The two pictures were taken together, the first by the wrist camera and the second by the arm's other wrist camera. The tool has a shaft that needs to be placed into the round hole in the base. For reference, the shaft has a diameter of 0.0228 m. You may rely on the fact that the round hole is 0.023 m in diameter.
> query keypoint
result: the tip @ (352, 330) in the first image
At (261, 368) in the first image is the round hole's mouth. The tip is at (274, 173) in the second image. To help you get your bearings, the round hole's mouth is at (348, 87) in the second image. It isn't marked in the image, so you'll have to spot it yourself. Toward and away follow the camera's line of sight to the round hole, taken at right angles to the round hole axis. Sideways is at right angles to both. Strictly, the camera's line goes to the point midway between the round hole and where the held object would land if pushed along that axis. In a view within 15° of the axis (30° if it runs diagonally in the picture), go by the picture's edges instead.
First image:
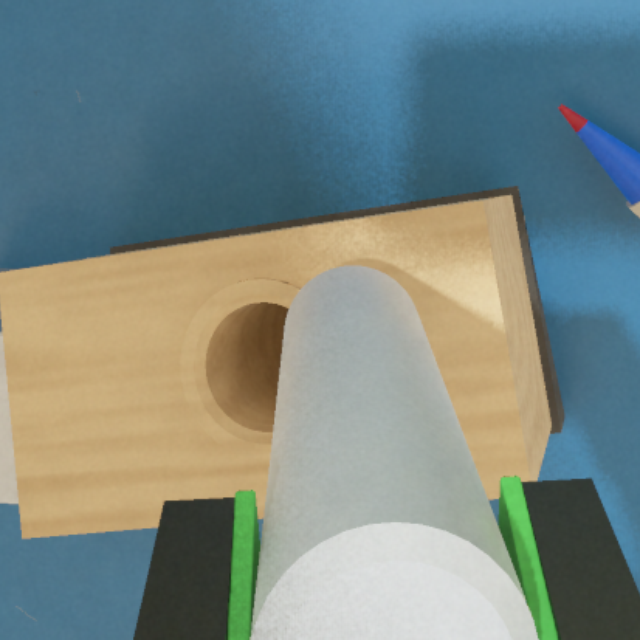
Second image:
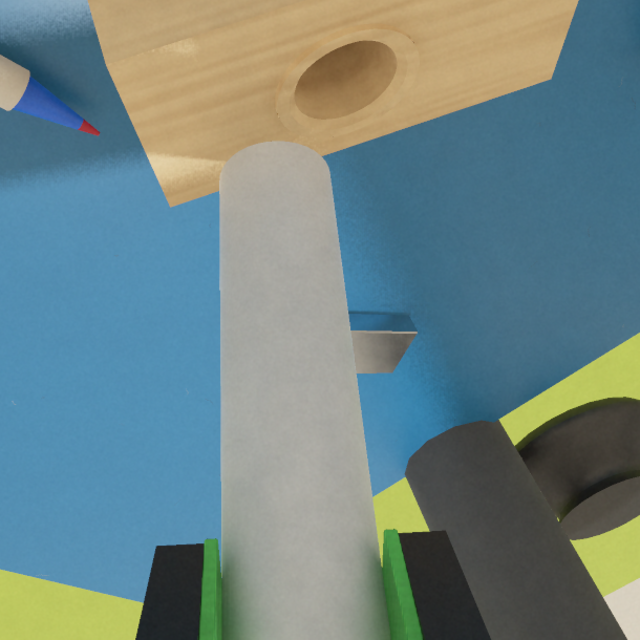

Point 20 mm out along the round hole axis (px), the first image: (222, 389)
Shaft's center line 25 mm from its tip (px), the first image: (357, 376)
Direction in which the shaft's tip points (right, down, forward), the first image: [-0.01, 0.01, 1.00]
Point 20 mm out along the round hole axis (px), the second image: (385, 161)
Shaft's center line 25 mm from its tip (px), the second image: (281, 272)
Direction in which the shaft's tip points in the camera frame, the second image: [-0.05, -0.79, 0.61]
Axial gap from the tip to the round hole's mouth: 10 mm
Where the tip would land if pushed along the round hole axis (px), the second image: (259, 134)
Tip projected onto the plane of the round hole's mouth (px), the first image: (366, 322)
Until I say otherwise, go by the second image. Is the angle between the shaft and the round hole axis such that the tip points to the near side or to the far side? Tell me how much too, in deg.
Far side, 12.0°
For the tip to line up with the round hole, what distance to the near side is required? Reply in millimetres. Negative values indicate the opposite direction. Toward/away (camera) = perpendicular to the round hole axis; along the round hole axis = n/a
2
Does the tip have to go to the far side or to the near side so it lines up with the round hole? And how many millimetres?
Near side, 2 mm
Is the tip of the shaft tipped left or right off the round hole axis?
Right
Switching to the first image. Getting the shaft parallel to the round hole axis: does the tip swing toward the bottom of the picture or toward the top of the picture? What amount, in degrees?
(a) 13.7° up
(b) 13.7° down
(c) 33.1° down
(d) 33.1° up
b
